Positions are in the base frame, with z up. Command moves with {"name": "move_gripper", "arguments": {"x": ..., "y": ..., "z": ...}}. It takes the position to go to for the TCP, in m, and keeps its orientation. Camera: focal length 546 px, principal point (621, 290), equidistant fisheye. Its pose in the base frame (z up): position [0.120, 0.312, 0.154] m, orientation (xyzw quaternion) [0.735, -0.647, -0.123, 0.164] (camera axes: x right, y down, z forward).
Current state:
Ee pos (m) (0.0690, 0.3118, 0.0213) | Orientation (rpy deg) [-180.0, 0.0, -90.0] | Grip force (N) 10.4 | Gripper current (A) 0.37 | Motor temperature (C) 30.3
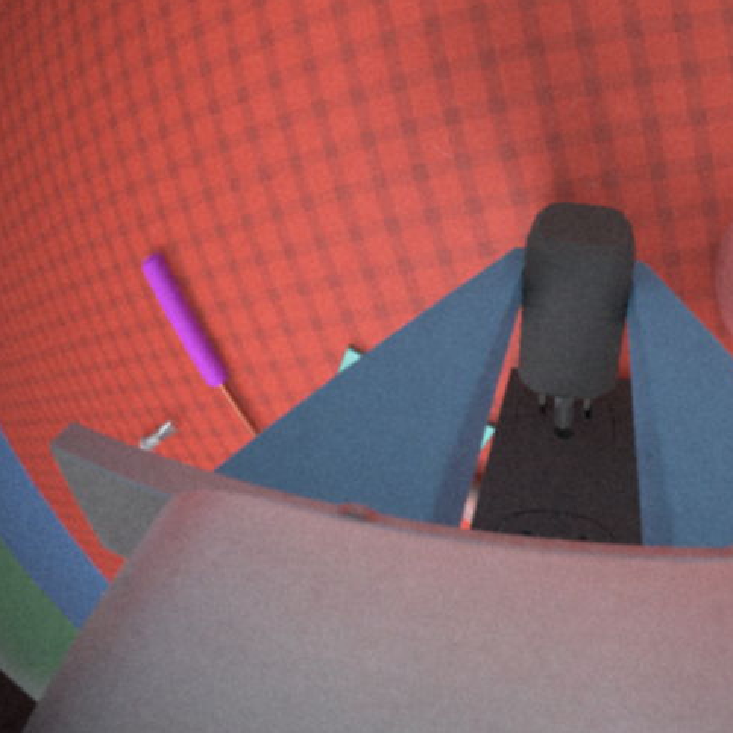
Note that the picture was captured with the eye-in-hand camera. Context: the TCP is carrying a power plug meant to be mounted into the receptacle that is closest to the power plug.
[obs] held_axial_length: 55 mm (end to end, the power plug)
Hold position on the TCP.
{"name": "move_gripper", "arguments": {"x": 0.0690, "y": 0.3118, "z": 0.0213}}
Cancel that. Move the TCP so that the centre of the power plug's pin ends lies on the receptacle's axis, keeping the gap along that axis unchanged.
{"name": "move_gripper", "arguments": {"x": 0.0690, "y": 0.3111, "z": 0.0223}}
